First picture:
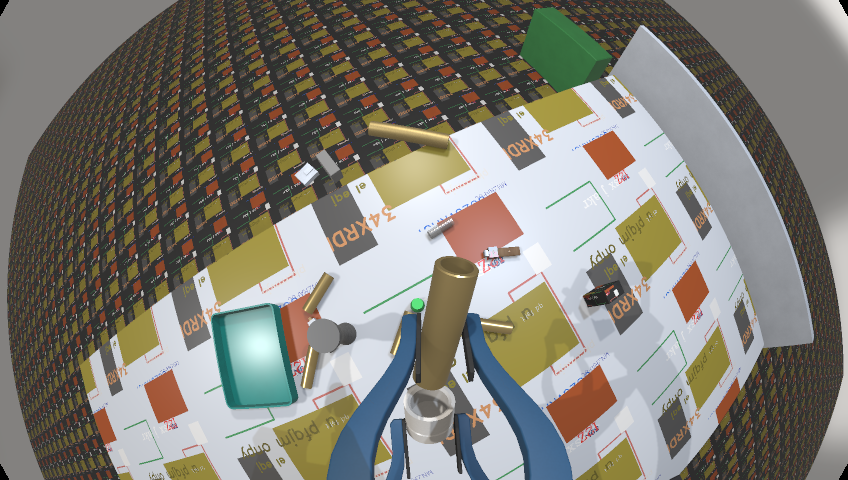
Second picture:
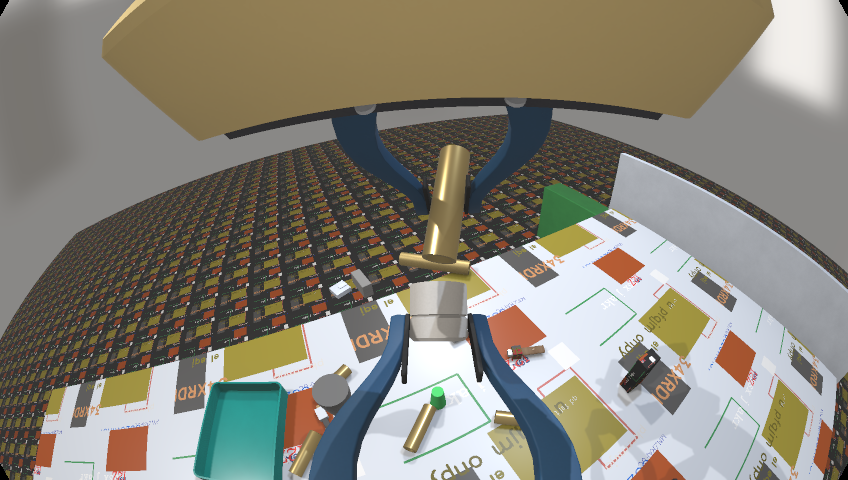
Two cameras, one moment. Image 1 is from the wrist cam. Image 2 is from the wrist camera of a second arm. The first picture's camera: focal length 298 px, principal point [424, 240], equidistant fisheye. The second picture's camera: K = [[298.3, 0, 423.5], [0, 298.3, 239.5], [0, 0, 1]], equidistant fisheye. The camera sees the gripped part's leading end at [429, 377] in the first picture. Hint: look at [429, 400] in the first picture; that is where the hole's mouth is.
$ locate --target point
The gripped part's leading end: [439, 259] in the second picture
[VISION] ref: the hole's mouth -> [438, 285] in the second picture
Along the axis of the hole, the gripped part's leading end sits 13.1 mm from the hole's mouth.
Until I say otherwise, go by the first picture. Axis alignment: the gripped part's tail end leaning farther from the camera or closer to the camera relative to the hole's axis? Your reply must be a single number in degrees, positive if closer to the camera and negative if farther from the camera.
-0.2
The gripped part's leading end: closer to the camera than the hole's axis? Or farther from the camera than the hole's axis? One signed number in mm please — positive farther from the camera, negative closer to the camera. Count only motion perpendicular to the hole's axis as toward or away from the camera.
4.2
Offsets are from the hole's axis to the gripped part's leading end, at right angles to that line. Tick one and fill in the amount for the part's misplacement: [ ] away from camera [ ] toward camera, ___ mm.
Away from camera, 4.2 mm
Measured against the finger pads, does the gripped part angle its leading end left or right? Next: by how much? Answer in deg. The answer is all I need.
Left, 9.6°
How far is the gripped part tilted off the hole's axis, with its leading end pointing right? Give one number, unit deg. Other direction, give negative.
-9.6
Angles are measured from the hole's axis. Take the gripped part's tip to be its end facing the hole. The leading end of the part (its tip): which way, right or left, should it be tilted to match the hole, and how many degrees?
Right, 9.6°
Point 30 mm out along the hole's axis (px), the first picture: [429, 357]
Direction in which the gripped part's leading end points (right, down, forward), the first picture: [-0.16, 0.92, 0.37]
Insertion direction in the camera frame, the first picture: [0.01, 0.93, 0.37]
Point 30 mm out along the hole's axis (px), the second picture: [437, 221]
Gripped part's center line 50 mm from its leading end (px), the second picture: [453, 166]
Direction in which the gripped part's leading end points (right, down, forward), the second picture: [-0.17, 0.94, -0.29]
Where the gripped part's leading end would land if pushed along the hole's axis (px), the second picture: [439, 287]
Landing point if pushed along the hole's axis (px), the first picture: [429, 394]
